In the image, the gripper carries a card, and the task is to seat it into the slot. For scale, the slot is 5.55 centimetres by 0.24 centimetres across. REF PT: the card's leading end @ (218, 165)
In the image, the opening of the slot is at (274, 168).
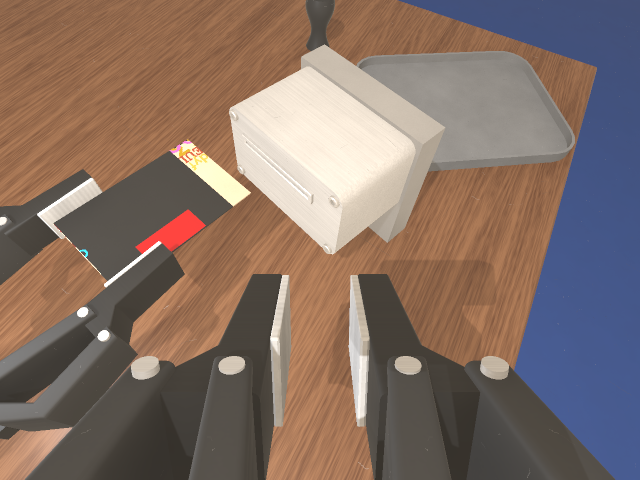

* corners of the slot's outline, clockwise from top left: (244, 140), (307, 195), (307, 198), (245, 143)
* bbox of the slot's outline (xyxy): [244, 140, 307, 198]
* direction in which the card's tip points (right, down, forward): [0.66, -0.60, 0.44]

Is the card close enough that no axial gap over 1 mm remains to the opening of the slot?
no
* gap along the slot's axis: 23.0 mm
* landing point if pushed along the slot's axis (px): (249, 146)
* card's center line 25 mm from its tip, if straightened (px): (182, 187)

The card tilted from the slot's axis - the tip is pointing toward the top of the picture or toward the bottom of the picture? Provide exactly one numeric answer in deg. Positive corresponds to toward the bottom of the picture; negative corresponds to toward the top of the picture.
-3.3

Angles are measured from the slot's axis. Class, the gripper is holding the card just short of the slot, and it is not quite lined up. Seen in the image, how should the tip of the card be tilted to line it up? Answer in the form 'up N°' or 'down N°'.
down 3.3°

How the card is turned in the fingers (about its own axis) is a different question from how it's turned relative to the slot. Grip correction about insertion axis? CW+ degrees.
-3.7°

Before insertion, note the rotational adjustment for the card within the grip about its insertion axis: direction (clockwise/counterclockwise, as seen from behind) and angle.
Counterclockwise, 3.7°

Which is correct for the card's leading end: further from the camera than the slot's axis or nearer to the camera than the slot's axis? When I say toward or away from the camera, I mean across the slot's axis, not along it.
further

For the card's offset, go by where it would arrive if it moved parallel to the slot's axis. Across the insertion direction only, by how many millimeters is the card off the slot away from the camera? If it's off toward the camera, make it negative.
+14.3 mm

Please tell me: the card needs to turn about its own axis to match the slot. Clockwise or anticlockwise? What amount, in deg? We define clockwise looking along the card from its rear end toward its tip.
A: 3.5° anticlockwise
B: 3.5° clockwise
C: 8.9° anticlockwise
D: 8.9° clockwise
A

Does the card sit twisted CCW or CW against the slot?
It sits twisted 3.5° CW.

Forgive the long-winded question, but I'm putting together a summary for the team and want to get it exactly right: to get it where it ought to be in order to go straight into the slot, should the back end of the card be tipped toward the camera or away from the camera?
Away

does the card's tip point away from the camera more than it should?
yes
